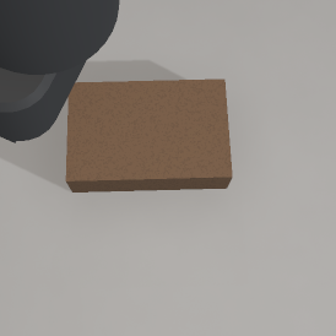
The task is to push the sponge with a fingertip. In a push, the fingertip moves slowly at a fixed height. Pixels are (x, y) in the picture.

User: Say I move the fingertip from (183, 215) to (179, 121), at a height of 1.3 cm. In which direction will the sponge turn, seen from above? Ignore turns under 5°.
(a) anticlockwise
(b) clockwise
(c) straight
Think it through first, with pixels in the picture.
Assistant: In the picture, it goes mostly up.
The center of mass is at (148, 135).
The push's line passes right of the center of mass.
Pushing up, right of the center of mass, turns it counterclockwise.
Answer: a
